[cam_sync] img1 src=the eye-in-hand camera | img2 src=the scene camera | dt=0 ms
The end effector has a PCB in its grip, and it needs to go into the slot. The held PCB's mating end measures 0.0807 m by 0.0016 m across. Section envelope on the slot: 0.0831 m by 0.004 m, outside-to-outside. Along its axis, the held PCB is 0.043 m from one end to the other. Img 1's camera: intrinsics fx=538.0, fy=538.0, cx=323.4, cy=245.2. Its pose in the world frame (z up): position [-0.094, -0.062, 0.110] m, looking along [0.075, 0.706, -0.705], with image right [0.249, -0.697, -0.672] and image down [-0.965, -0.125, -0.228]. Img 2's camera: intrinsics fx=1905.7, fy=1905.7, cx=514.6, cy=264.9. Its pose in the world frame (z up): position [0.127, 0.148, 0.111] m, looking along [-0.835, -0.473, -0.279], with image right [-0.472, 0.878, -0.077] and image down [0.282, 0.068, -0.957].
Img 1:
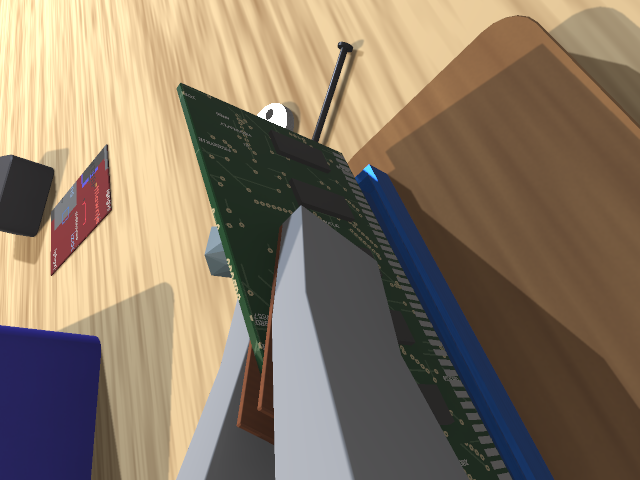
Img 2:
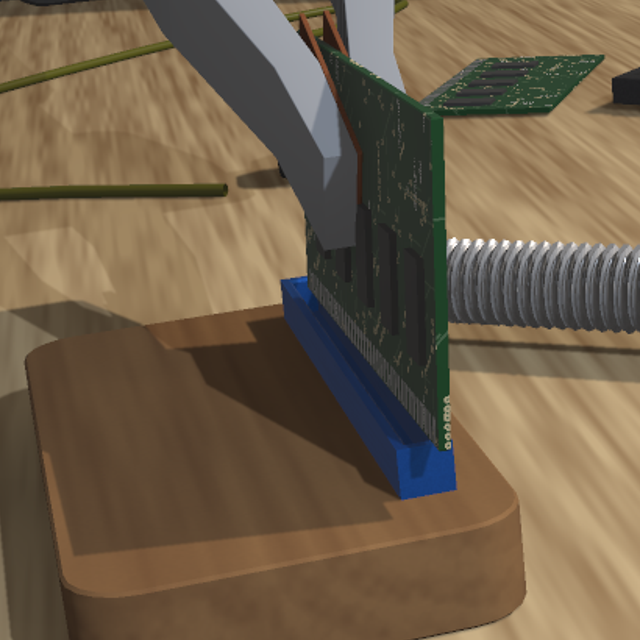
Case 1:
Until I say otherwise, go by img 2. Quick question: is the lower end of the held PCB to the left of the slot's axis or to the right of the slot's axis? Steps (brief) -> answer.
Leading end at (369, 358), slot at (354, 349)
Gap along the axis ≈ 1.4 mm
Pushed straight in, it lands at (370, 368)
Its miss has a component of 14.3 px to the right
Scale that way ≈ 6.77 px/mm
Offset = 14.3 / 6.77 = 2.1 mm
Answer: right
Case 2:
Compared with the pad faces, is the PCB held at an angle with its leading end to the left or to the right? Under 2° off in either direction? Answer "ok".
left
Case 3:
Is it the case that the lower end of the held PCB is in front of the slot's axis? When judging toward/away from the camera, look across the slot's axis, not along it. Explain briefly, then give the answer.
Img 2: leading end at (369, 358), slot at (354, 349)
Img 1: leading end at (412, 294), slot at (439, 338)
Let g be the gap along the axis, d the offset away from img 2's camera, and s the offset to the right in img 2
s ≈ 2.1 mm
In img 2 it looks -1.7 mm out along the axis: 0.95 g + 0.31 d = -1.7
In img 1 it looks -7.2 mm across the axis (down is positive): 0.86 d + 0.51 s = -7.2
Solving: g = 1.3 mm, d = -9.6 mm
Answer: yes
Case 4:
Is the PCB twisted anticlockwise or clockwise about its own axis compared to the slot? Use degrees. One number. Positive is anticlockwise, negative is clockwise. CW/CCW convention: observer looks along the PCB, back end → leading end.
1
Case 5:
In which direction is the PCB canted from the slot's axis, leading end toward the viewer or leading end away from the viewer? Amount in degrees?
toward, 1°
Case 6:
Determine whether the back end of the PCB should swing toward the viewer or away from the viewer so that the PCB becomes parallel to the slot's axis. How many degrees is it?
toward, 1°
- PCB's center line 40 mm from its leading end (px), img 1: (244, 258)
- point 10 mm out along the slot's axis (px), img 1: (409, 331)
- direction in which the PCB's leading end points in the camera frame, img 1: [0.72, 0.19, 0.67]
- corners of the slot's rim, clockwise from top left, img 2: (292, 280), (315, 277), (435, 438), (406, 443)
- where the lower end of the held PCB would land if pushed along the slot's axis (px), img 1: (416, 295)
